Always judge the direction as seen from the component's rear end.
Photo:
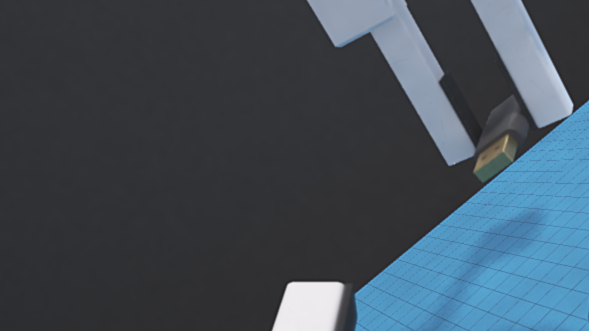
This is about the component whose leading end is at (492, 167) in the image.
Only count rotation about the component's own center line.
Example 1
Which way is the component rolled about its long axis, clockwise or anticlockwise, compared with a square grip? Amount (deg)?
13.4° clockwise
